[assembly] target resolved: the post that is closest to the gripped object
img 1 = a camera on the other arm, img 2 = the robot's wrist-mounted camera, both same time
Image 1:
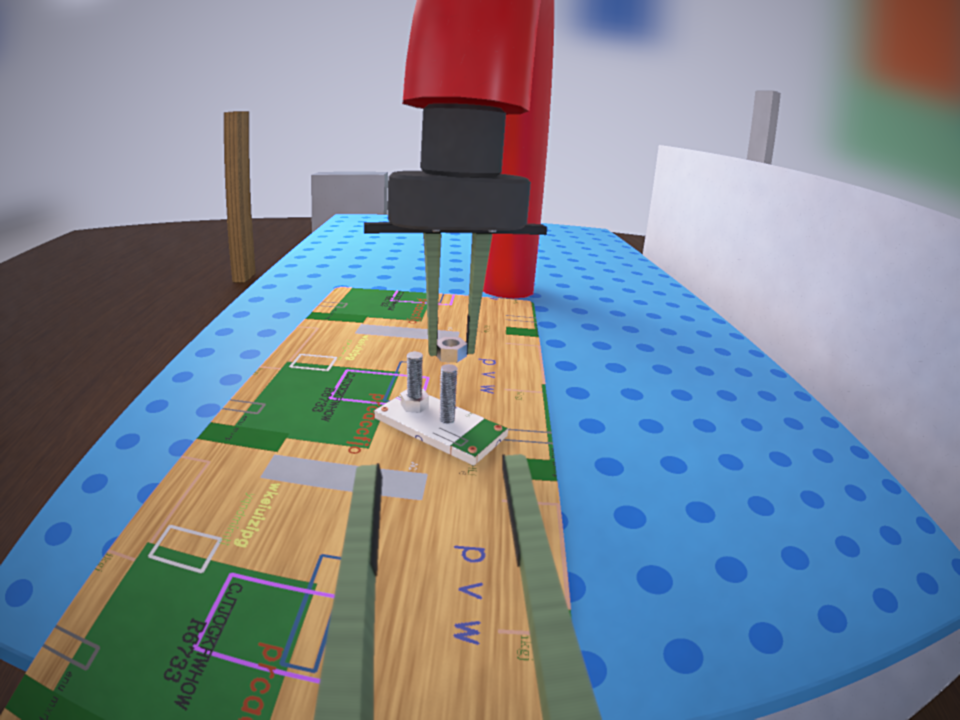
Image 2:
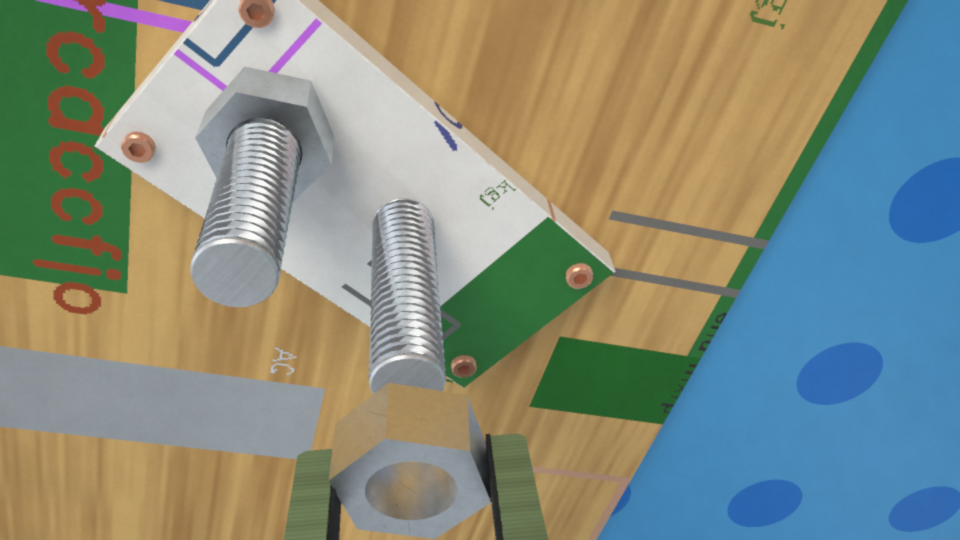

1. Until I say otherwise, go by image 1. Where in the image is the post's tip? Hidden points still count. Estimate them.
(449, 367)
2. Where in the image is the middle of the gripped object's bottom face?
(450, 356)
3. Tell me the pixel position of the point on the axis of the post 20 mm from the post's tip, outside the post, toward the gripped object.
(450, 341)
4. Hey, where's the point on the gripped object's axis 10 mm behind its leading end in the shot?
(450, 343)
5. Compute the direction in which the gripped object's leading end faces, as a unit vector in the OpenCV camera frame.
[-0.03, 0.89, 0.46]
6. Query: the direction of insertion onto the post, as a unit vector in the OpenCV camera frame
[-0.07, 0.89, 0.44]
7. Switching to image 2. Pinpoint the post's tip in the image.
(407, 384)
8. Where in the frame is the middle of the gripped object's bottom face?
(412, 433)
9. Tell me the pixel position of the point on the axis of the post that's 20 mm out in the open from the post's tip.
(409, 491)
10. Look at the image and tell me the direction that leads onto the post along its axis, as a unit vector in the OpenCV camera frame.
[-0.09, -0.60, 0.79]
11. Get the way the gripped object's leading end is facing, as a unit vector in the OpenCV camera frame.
[-0.05, -0.61, 0.79]
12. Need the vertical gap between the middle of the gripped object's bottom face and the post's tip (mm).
9.3
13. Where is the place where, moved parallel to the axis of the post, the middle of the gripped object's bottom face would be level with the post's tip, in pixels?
(411, 387)
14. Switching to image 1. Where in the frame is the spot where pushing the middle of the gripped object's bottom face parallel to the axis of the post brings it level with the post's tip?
(450, 368)
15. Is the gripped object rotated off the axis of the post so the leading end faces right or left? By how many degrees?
2° right
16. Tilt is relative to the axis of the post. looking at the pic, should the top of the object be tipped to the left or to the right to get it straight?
right
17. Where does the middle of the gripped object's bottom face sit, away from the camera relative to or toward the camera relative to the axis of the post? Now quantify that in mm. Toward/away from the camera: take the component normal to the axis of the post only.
0.5 mm toward
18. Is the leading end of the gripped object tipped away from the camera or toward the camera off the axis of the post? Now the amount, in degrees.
1° away
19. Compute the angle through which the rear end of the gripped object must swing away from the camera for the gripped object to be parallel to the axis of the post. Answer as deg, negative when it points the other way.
1
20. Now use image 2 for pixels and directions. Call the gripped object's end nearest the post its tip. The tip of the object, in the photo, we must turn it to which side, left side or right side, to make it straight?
left
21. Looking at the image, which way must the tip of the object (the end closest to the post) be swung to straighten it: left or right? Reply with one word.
left
